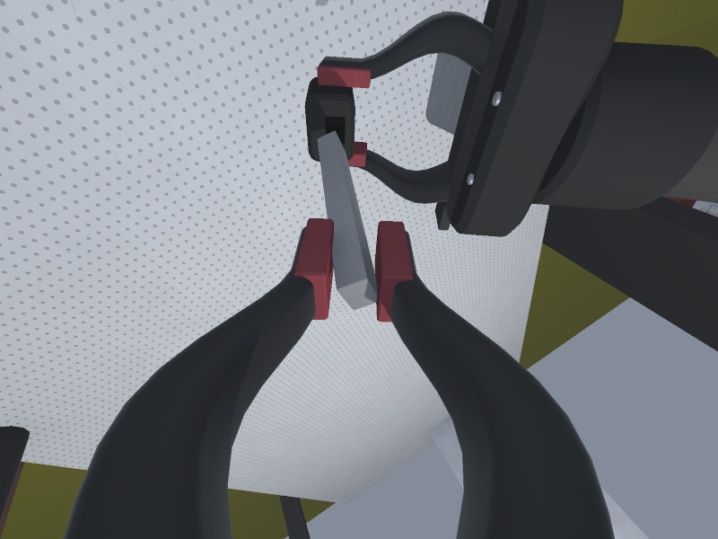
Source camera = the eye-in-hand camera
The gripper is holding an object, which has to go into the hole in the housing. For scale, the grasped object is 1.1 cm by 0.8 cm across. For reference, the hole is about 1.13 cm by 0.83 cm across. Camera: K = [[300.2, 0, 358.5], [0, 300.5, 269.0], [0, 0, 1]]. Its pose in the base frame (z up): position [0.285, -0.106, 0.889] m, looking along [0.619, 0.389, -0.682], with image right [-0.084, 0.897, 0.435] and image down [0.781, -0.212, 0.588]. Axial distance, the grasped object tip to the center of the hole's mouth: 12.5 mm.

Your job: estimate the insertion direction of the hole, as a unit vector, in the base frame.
[-0.11, 0.37, -0.92]
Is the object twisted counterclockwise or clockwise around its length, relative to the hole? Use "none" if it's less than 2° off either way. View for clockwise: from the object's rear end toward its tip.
counterclockwise
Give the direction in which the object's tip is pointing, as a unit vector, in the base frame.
[-0.18, 0.27, -0.94]
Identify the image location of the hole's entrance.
[335, 130]
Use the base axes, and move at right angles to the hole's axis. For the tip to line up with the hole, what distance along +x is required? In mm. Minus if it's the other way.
-1.6
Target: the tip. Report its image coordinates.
[331, 146]
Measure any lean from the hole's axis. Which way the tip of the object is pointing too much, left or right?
It points too much to the left.
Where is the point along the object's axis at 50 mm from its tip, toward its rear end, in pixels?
[347, 228]
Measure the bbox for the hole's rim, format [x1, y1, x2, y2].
[324, 116, 344, 144]
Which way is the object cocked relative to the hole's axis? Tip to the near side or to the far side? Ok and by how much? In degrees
near side, 4°
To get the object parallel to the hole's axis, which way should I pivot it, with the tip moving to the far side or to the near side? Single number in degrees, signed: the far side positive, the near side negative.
4
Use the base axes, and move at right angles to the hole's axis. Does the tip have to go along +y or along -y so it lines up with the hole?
+y
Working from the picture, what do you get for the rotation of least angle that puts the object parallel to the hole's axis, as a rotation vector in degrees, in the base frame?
[6, -4, -2]
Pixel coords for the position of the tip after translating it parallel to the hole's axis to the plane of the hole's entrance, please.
[332, 134]
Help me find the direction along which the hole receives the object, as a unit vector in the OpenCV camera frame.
[-0.06, -0.71, 0.71]
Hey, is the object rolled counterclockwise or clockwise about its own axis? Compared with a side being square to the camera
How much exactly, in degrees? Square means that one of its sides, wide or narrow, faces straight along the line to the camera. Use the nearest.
counterclockwise, 15°
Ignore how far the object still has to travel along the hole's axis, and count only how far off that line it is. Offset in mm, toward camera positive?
-1.6 mm
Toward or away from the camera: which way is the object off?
Away from the camera
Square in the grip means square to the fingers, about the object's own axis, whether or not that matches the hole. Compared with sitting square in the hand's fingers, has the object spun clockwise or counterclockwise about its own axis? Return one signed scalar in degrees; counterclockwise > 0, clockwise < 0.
24
